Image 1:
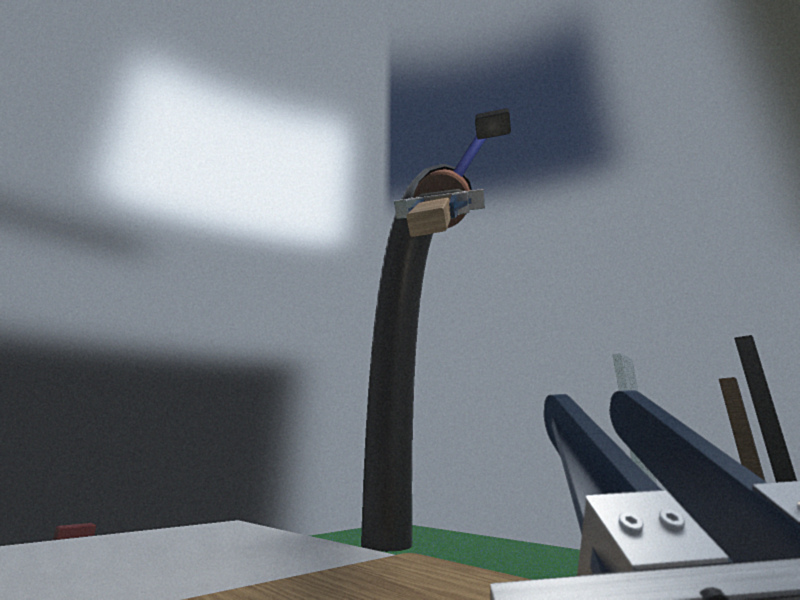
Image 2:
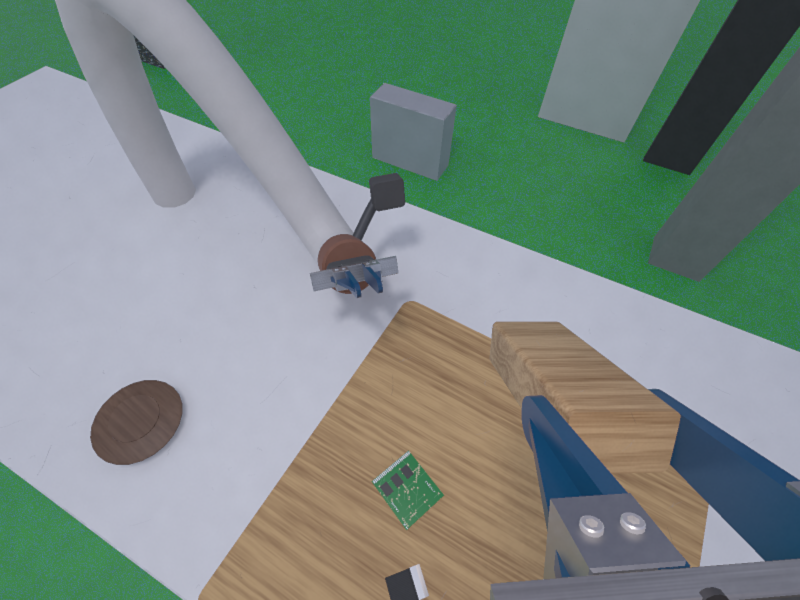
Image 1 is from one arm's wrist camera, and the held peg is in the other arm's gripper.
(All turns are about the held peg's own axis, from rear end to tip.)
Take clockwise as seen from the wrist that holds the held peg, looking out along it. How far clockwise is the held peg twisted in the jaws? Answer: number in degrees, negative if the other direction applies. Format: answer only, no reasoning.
3
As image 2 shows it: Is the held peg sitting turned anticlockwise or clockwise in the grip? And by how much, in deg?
clockwise, 3 deg
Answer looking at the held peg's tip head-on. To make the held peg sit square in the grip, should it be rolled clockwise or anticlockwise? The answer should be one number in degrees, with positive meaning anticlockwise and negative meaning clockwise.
-3
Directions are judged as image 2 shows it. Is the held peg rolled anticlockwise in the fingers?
no
